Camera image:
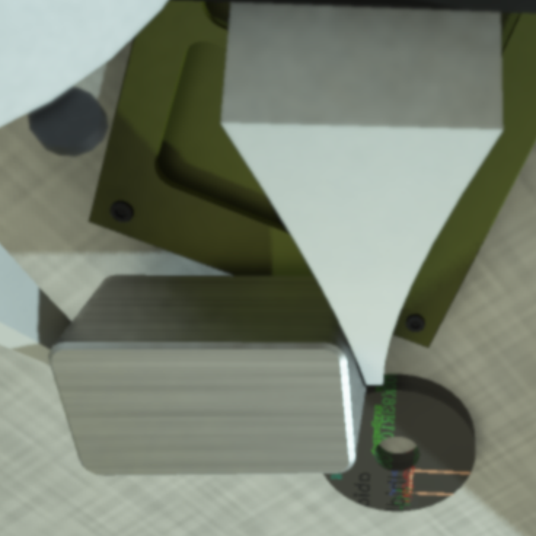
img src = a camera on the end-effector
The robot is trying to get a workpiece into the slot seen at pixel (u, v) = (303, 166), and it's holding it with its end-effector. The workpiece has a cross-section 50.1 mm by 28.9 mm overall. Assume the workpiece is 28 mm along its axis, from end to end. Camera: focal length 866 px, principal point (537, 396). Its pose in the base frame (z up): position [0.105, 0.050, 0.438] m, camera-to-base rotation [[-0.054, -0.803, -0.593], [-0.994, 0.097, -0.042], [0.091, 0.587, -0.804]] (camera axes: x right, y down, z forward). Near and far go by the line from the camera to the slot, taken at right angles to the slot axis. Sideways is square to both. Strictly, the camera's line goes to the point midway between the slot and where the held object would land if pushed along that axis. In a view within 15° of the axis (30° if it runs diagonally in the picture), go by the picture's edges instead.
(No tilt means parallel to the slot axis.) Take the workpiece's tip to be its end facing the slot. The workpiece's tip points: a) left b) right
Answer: b
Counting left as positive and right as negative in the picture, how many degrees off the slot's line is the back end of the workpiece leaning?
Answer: 2°
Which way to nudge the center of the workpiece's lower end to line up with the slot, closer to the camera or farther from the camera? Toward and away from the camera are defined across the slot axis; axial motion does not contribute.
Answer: Closer
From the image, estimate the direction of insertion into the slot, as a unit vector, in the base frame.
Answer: [0.00, 0.00, -1.00]
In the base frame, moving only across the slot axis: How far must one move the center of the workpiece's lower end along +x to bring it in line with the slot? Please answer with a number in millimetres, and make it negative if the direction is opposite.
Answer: 32
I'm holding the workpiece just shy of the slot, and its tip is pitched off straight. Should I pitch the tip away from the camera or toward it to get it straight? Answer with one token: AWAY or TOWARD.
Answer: TOWARD
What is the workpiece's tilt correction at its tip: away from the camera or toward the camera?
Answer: The tip needs 2° toward the camera.
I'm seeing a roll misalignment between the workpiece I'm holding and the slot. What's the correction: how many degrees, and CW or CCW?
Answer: 25° CW
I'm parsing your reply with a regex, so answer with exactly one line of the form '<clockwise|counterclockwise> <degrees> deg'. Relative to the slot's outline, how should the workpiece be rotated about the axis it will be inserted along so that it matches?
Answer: clockwise 25 deg
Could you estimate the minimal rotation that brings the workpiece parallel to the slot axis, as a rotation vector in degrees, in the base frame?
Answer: [1, -2, 0]
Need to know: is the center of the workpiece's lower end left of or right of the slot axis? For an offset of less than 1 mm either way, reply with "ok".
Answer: ok
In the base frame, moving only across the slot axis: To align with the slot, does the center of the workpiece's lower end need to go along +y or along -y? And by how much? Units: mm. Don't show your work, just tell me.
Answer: 19 mm -y
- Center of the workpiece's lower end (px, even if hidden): (240, 337)
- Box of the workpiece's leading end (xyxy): [103, 276, 363, 392]
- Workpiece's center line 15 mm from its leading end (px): (224, 376)
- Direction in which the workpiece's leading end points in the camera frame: [-0.08, -0.55, 0.83]
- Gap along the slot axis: 9 mm
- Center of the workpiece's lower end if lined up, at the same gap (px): (297, 184)
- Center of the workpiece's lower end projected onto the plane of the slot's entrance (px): (248, 315)
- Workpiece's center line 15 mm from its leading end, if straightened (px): (226, 379)
